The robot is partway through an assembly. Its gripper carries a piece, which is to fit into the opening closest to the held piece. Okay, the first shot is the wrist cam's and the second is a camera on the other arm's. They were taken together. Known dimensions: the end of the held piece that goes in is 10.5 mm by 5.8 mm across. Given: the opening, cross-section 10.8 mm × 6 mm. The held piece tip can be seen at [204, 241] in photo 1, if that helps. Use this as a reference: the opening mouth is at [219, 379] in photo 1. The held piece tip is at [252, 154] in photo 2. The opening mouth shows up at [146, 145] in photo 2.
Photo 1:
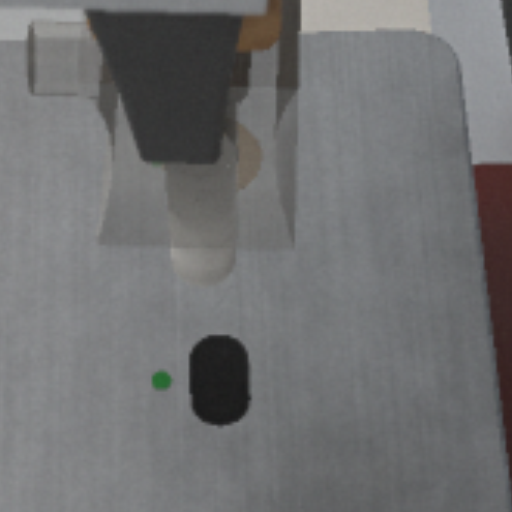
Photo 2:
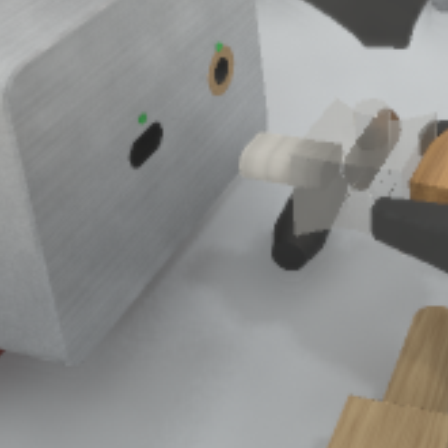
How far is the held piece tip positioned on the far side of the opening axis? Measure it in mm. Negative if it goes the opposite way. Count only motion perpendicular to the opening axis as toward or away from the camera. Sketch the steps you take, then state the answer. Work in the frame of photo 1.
Photo 1: tip at [204, 241], opening at [219, 379]
Photo 2: tip at [252, 154], opening at [146, 145]
Let g be the gap along the axis, d the offset away from photo 1's camera, and s the offset to the right in photo 1
s ≈ -0.9 mm
In photo 1 it looks 12.5 mm out along the axis: 0.53 g + 0.85 d = 12.5
In photo 2 it looks 18.5 mm out along the axis: 0.85 g + 0.4 d + 0.33 s = 18.5
Solving: g = 21.5 mm, d = 1.3 mm
Final answer: 1.3
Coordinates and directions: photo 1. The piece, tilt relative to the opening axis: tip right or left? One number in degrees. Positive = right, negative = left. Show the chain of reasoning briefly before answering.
Tip at [204, 241]
10 mm back along its center line: [201, 170]
If it were straight, that would be at [201, 172]
The difference has a component of 0.0 px left
At about 11.68 px/mm, that's 0.0 / 11.68 = 0.0 mm
Its tail end leans asin(0.0 / 10) = 0° that way
Final answer: 0
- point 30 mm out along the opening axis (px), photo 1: [213, 195]
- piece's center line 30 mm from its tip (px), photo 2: [409, 179]
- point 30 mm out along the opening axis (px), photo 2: [292, 170]
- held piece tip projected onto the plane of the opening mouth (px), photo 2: [150, 136]
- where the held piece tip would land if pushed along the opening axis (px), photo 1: [210, 367]
